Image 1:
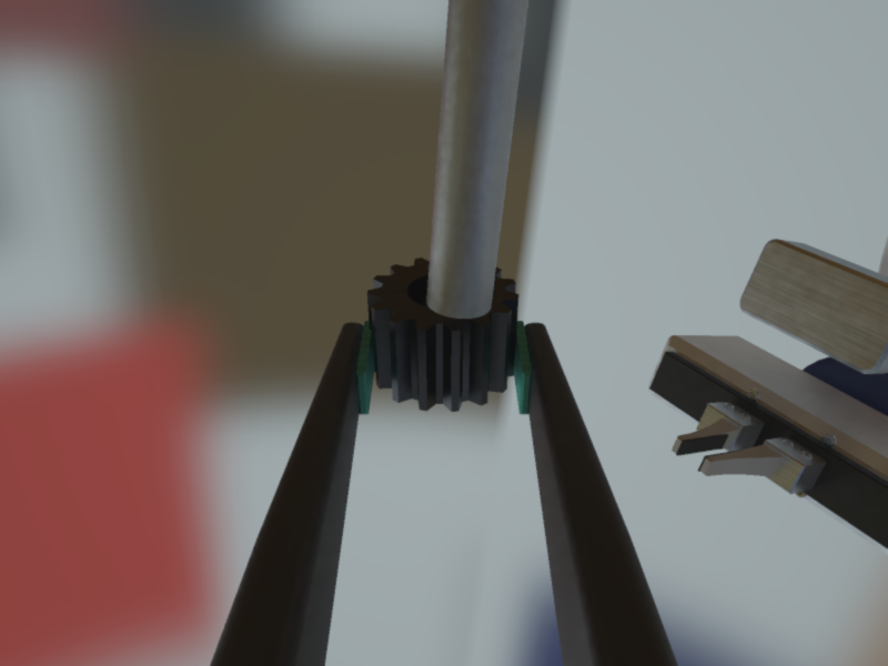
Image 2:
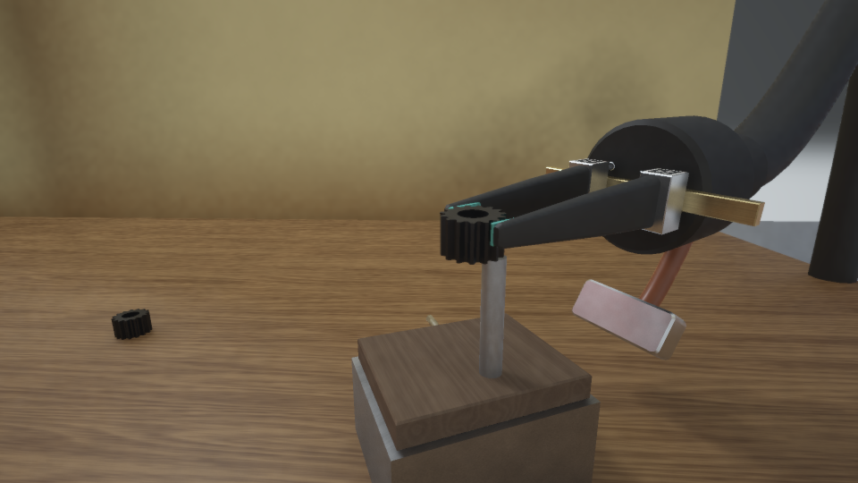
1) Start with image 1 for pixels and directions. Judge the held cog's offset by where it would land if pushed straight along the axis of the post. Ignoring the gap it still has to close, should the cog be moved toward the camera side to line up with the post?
Yes
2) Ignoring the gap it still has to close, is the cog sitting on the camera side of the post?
No
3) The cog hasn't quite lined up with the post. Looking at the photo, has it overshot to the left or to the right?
It has overshot to the left.
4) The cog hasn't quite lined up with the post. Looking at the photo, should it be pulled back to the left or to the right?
It should be pulled back to the right.
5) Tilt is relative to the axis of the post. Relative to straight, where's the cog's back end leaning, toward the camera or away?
It's leaning away from the camera.
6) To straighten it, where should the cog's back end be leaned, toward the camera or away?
It should be leaned toward the camera.
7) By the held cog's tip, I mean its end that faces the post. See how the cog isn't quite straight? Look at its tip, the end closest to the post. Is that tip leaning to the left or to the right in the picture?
Left
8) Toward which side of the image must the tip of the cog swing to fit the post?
Right
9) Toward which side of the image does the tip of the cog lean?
Left
